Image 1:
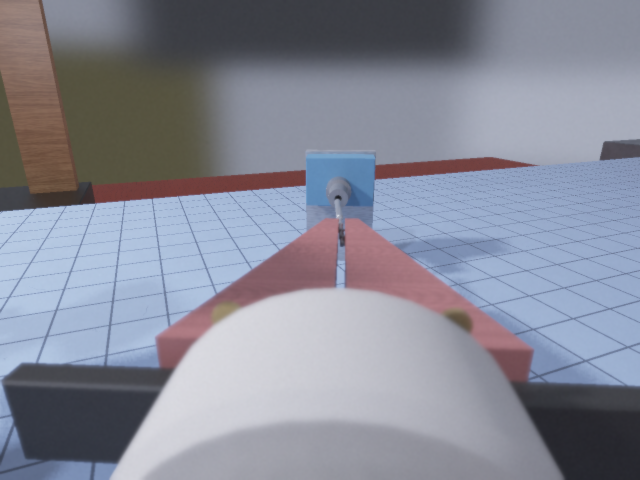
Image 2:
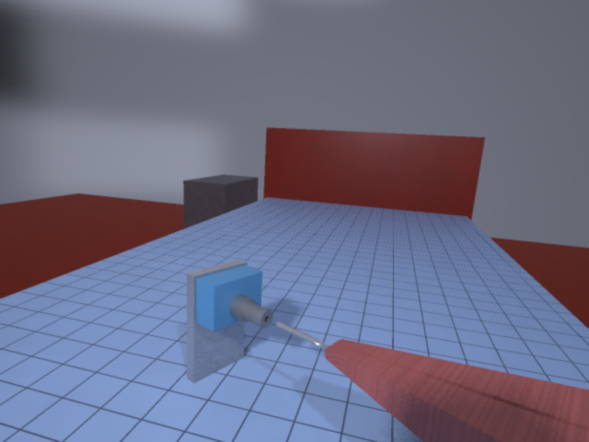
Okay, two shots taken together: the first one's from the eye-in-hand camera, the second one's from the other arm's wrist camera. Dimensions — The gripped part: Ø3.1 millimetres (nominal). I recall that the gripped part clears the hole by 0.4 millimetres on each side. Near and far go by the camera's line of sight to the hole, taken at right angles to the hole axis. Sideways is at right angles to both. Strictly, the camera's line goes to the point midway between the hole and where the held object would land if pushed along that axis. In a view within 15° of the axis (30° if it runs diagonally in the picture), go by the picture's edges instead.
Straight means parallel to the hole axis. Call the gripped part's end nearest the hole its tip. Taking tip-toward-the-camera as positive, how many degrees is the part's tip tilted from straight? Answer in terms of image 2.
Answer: 4 degrees
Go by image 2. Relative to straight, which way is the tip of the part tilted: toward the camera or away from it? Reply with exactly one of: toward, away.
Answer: toward
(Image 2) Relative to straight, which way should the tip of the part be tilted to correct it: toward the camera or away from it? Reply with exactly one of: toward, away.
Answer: away
